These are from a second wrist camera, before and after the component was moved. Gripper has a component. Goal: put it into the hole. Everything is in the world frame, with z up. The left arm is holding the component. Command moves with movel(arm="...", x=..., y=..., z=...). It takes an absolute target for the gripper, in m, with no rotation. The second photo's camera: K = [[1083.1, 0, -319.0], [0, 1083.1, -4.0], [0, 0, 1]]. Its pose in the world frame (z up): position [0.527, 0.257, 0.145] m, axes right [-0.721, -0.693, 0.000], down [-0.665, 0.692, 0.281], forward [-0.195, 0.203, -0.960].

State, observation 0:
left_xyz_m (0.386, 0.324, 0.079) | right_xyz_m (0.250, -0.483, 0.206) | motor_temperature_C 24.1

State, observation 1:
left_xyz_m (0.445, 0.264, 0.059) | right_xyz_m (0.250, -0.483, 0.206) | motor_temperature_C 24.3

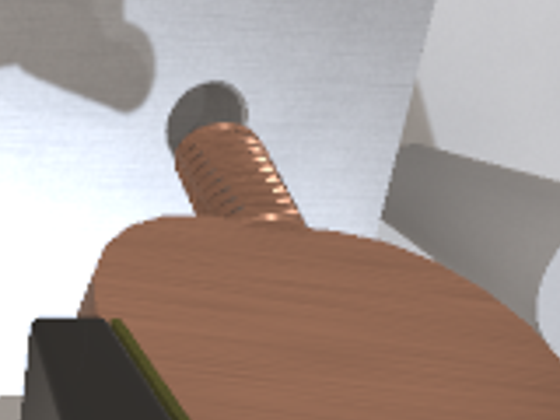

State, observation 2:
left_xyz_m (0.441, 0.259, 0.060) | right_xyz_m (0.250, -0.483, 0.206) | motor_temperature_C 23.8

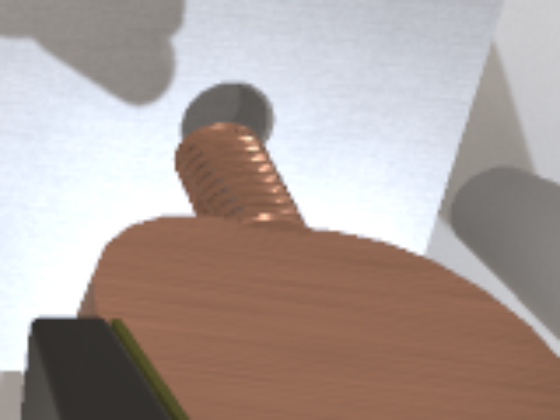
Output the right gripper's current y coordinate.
-0.483 m
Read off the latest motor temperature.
23.8 C
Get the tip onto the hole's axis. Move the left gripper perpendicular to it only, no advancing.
movel(arm="left", x=0.436, y=0.255, z=0.060)
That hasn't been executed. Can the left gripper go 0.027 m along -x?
movel(arm="left", x=0.414, y=0.259, z=0.060)
